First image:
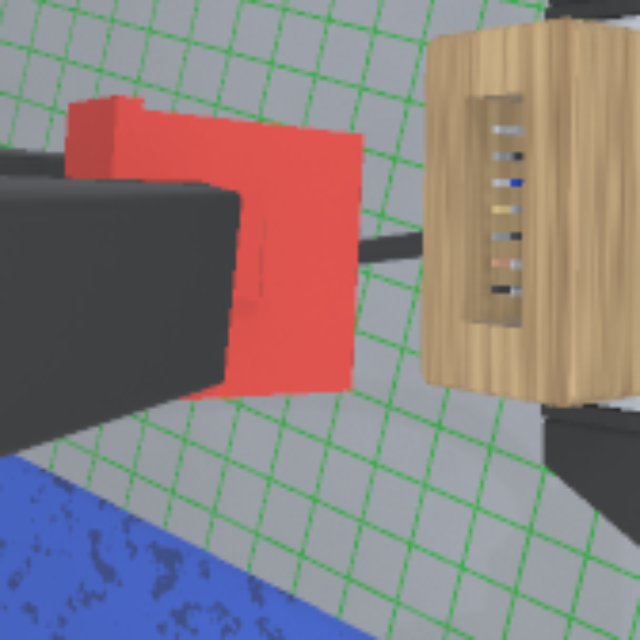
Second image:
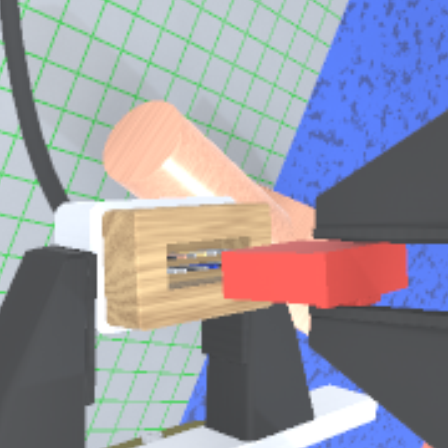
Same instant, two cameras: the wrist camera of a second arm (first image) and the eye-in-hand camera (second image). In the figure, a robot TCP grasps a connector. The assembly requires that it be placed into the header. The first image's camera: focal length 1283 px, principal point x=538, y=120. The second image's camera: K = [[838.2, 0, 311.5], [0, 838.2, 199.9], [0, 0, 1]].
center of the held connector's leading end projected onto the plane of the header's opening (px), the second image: x=193, y=264
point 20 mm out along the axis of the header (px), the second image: x=291, y=265
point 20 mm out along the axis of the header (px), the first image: x=309, y=207
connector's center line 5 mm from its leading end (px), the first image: x=281, y=258
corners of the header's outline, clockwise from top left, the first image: x=465, y=97, x=524, y=92, x=520, y=328, x=461, y=321

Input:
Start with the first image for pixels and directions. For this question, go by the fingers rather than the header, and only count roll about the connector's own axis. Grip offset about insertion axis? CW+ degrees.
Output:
-9°

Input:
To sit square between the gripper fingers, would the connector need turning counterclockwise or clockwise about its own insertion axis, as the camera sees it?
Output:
Clockwise
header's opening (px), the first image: x=492, y=209
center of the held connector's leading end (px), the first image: x=333, y=260

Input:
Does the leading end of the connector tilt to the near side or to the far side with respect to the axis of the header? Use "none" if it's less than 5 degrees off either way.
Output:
none
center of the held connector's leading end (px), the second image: x=263, y=267

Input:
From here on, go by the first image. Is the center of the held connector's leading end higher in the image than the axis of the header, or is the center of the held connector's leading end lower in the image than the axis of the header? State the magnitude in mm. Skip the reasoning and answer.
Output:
4.3 mm lower

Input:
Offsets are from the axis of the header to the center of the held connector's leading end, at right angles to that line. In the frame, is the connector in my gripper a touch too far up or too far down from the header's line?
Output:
down
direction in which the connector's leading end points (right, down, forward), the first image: [0.72, 0.10, 0.69]
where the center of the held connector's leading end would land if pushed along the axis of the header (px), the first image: x=492, y=256
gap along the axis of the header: 17.6 mm

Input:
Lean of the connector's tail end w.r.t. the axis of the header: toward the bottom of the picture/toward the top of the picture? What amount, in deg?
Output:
2 degrees up
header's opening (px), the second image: x=211, y=261
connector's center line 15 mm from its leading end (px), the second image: x=334, y=270
